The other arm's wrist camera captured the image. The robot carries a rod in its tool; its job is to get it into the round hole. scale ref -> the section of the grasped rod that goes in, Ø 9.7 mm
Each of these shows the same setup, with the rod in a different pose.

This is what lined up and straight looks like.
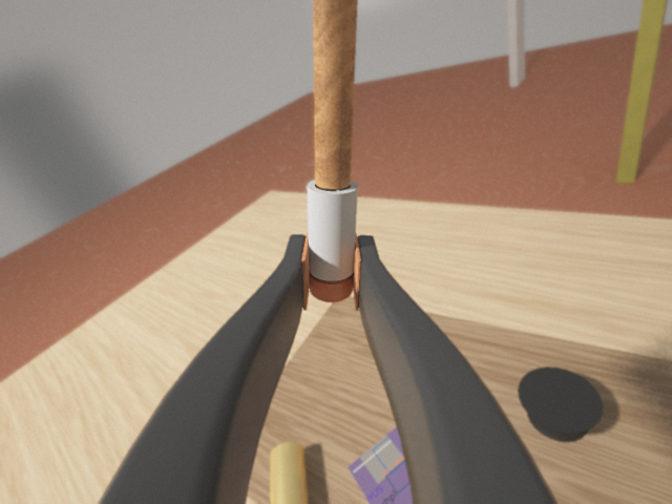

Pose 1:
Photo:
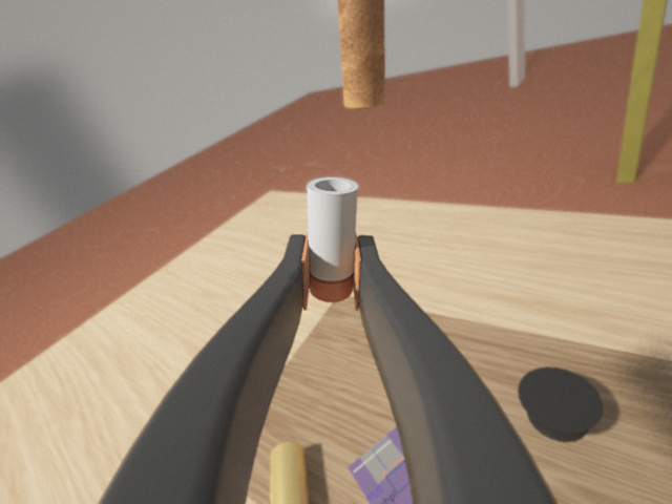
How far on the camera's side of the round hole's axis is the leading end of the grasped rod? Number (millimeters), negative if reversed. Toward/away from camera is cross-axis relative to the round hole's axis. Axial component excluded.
3.8
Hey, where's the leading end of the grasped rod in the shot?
(364, 106)
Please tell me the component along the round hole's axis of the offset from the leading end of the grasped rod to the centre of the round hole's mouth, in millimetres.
20.9 mm

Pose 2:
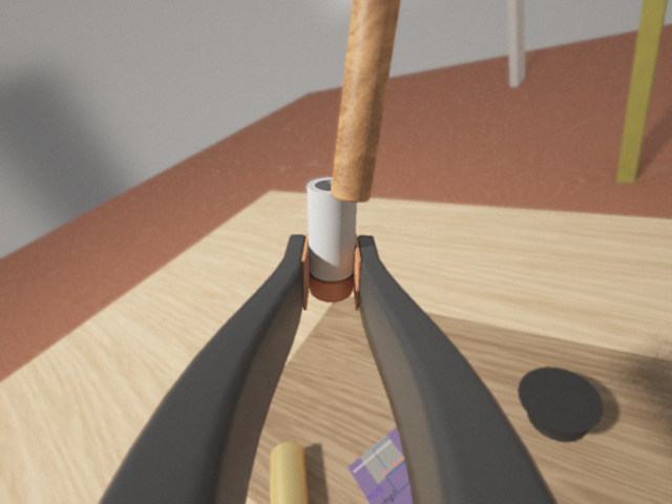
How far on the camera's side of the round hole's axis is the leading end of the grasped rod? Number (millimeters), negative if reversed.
12.4
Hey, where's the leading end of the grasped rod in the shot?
(350, 198)
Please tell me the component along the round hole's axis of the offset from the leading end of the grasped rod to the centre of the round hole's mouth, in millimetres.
1.0 mm

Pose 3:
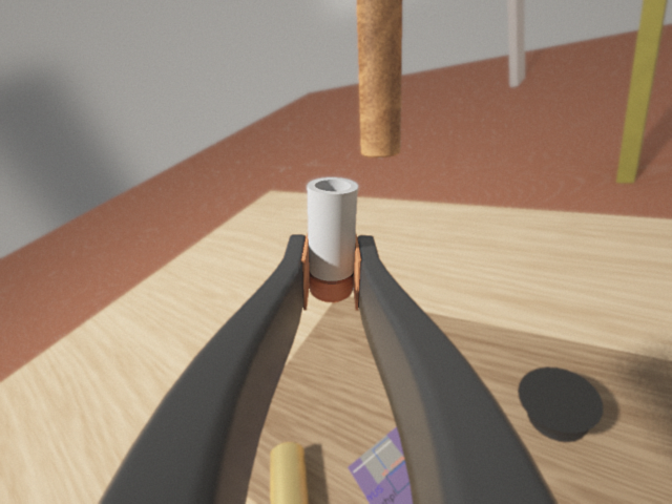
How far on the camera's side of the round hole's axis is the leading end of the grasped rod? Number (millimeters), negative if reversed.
4.8
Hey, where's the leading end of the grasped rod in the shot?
(380, 154)
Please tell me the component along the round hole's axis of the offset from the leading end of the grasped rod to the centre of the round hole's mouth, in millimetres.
10.1 mm
